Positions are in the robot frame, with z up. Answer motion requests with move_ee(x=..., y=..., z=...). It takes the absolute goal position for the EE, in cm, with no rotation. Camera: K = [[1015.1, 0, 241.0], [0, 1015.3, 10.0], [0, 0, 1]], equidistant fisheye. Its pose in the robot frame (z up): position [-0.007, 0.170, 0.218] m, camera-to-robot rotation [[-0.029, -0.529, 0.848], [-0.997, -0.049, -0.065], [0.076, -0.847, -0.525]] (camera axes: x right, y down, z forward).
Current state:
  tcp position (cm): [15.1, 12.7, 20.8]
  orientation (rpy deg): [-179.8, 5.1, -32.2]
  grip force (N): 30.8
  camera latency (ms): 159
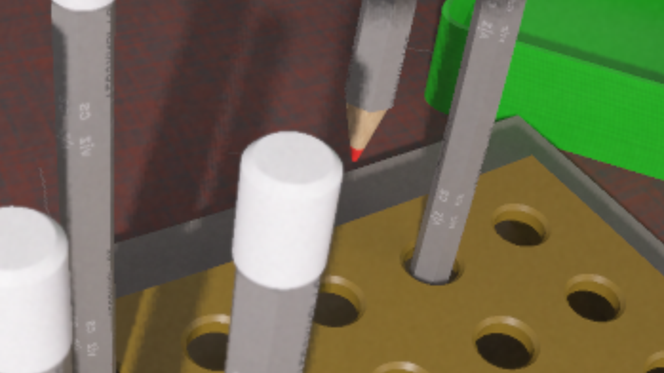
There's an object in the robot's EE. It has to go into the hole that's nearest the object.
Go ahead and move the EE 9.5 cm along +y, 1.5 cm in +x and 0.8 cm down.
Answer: move_ee(x=16.6, y=22.2, z=20.0)
